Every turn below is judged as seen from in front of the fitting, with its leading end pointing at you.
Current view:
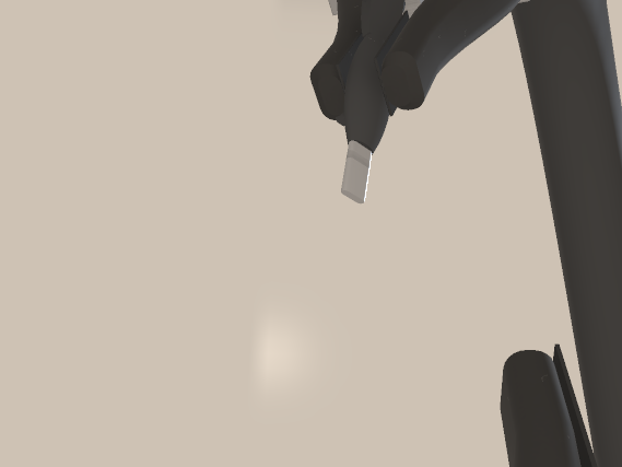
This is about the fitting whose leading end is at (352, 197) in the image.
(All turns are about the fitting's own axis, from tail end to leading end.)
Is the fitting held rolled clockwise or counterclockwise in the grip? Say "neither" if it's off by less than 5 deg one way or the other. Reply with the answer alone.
Counterclockwise
